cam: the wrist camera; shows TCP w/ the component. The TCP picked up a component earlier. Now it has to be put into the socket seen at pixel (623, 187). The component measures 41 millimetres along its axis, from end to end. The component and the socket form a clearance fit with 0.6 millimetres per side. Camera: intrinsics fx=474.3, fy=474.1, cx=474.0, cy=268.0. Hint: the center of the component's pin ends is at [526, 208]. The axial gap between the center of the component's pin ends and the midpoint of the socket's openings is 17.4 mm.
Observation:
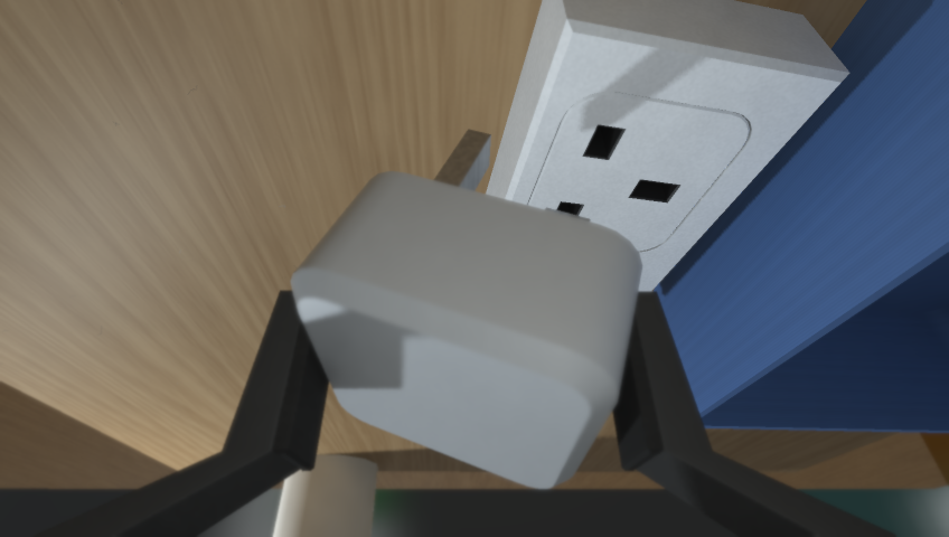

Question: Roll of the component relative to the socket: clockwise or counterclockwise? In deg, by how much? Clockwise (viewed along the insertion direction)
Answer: 10° counterclockwise
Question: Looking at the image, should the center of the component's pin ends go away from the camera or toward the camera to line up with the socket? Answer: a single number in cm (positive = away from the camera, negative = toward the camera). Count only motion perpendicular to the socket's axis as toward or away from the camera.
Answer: 1.88
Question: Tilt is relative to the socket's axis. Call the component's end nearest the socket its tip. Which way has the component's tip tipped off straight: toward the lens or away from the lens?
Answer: Away from the lens, by 12°.
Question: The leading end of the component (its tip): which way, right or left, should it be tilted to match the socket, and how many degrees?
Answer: Left, 18°
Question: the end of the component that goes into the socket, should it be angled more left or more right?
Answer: left
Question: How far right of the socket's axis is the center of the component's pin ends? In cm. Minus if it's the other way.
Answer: -1.94
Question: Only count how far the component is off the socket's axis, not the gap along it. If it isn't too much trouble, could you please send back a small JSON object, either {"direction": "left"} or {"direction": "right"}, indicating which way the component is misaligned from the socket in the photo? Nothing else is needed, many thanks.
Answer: {"direction": "left"}
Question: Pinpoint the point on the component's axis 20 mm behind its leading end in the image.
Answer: [490, 289]
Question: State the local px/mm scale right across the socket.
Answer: 4.7
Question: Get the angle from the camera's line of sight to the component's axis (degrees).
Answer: 43
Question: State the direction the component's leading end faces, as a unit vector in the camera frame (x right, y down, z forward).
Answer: [0.35, -0.71, 0.61]
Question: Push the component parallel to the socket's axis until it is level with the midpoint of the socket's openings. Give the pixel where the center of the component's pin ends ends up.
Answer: [520, 145]
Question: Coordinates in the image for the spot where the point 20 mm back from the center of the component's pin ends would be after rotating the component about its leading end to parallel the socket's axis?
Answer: [535, 302]
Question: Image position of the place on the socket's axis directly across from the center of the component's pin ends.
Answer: [639, 248]
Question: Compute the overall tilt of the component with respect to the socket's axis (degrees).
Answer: 22
